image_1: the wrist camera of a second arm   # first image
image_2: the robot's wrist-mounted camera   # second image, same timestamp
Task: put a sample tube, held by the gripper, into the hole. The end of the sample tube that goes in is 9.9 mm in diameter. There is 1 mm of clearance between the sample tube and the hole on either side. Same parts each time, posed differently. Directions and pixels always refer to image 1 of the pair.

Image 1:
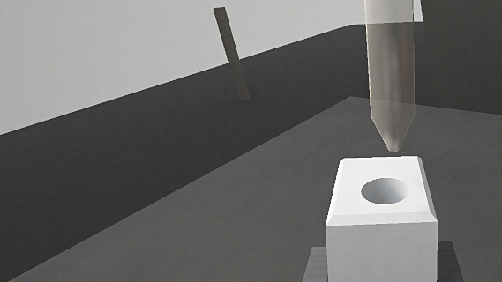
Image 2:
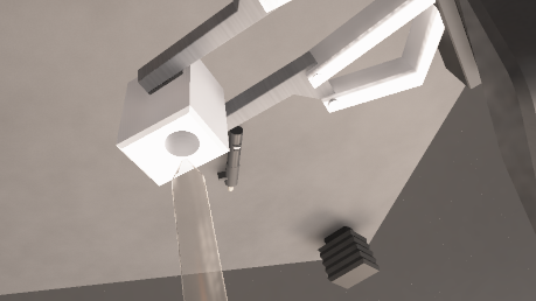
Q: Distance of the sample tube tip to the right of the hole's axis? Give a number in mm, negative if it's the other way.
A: 2
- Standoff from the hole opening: 12 mm

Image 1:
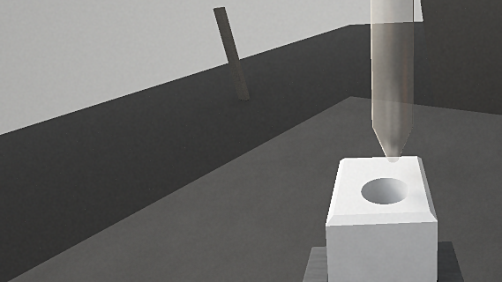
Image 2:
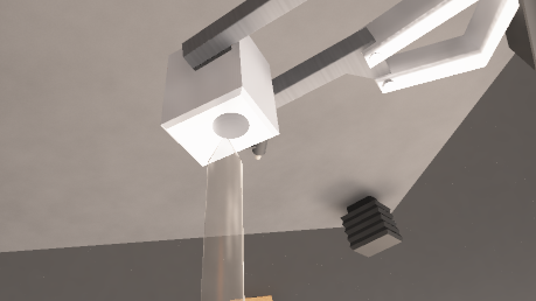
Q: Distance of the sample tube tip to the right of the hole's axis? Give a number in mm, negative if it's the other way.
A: 2
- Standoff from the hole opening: 7 mm

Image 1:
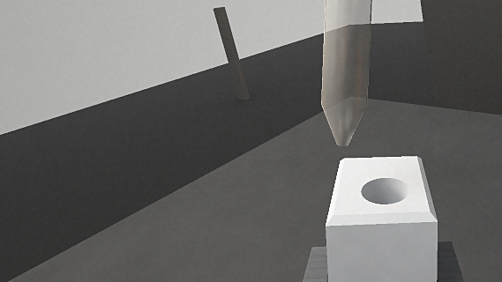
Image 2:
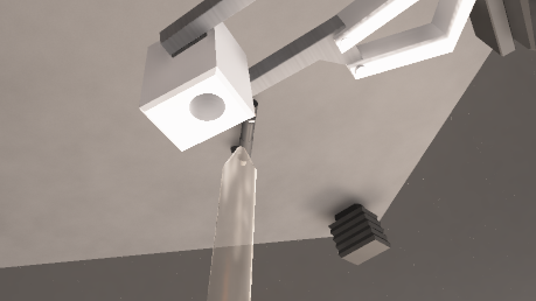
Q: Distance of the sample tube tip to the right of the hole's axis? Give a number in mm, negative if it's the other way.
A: -10
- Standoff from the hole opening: 15 mm
